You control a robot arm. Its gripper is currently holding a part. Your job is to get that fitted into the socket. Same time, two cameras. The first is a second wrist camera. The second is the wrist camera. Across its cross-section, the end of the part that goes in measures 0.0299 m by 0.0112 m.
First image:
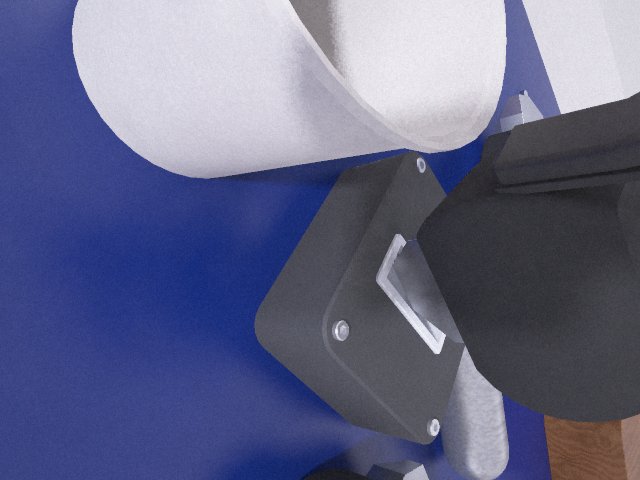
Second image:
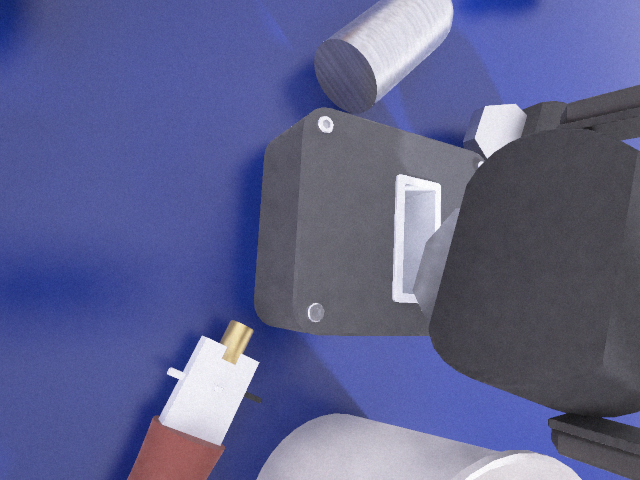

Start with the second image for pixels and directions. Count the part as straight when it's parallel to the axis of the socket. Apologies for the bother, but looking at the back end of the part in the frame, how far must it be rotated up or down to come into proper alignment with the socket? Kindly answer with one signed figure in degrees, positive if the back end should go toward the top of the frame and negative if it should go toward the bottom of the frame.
+3°
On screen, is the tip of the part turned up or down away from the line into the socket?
up
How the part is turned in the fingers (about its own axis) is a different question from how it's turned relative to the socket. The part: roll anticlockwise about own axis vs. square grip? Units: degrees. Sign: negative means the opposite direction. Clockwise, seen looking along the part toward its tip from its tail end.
-16
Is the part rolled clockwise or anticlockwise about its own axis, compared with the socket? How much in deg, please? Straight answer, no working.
clockwise, 16°
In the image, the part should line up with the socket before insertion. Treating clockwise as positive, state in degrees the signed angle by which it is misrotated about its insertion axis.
+16°
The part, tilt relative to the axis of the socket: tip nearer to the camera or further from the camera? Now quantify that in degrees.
nearer, 1°
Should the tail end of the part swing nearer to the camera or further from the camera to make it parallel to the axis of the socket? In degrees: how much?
nearer, 1°
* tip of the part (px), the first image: (407,282)
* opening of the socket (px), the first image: (420,295)
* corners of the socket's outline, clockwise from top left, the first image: (401,244), (449,311), (438,343), (386,277)
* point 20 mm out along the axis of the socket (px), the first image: (491,295)
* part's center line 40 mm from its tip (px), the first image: (572,274)
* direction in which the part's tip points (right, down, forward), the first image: [-0.66, 0.11, 0.74]
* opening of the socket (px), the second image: (419,239)
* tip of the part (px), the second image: (426,269)
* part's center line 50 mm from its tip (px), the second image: (629,275)
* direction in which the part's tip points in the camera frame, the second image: [-0.52, 0.04, 0.85]
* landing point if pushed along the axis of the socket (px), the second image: (423,269)
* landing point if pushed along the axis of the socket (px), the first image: (404,282)
